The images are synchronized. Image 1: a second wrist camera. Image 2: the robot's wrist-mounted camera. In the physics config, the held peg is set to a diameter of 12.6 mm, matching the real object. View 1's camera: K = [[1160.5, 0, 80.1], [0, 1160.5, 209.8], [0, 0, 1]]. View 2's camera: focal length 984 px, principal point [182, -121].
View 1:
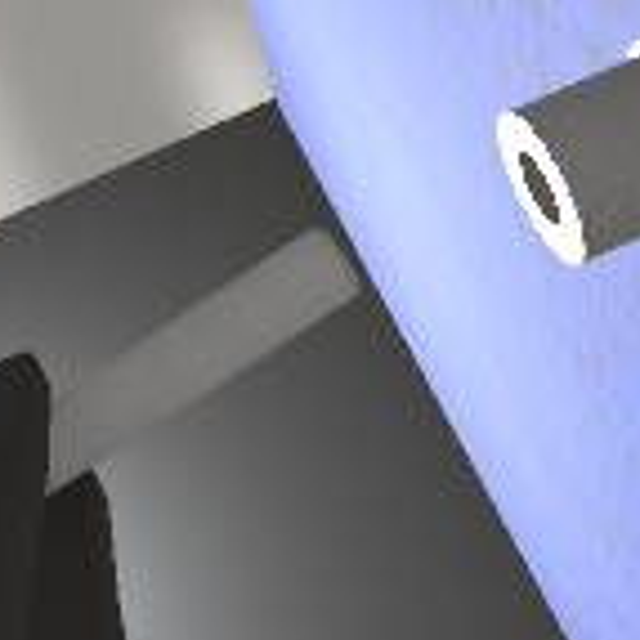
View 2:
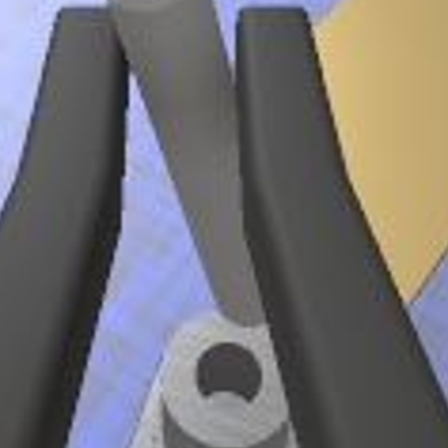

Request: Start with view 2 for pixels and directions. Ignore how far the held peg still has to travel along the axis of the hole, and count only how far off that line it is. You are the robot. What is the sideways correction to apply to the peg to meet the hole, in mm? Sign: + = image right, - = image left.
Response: -3.1 mm
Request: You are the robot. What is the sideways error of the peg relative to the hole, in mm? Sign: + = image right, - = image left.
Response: +3.1 mm
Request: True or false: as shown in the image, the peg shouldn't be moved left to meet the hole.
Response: False
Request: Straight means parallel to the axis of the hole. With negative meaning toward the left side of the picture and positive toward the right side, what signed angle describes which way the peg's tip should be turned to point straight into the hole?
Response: -11.2°
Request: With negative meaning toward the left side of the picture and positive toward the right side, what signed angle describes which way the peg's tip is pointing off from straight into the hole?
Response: +11.2°
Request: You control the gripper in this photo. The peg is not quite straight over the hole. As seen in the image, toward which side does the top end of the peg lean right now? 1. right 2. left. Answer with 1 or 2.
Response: 2
